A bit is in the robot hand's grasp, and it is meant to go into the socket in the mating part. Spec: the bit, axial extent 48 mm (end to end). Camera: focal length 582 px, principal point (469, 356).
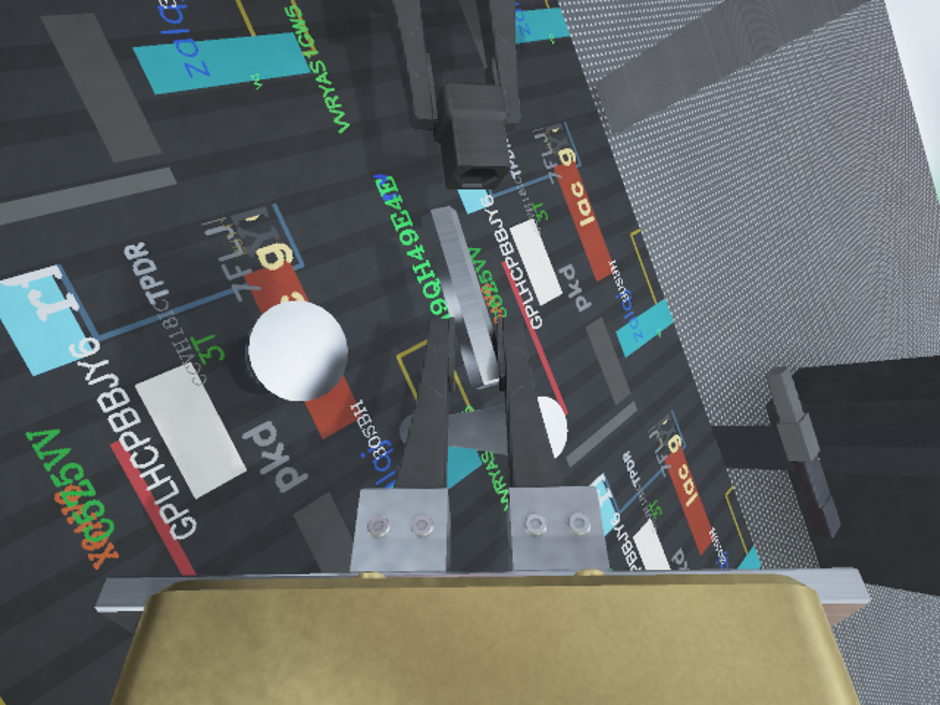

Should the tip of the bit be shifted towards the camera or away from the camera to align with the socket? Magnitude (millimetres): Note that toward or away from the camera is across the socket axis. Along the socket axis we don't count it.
0 mm
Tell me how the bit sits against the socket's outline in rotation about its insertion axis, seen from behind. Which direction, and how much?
Counterclockwise, 10 degrees
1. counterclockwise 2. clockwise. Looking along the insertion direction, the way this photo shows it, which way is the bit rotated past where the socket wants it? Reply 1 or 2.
1
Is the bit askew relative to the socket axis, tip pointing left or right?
Left
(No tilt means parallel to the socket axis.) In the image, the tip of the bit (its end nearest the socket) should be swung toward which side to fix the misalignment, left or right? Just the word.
right
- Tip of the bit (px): (437, 213)
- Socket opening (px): (477, 178)
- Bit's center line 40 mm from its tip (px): (481, 353)
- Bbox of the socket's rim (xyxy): [459, 169, 495, 185]
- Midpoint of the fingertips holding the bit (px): (475, 324)
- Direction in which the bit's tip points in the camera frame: [-0.29, -0.95, 0.15]
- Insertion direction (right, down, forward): [-0.13, -0.98, 0.15]
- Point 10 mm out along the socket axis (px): (482, 212)
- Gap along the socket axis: 8 mm
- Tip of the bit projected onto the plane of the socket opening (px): (434, 184)
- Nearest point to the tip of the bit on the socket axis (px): (481, 206)
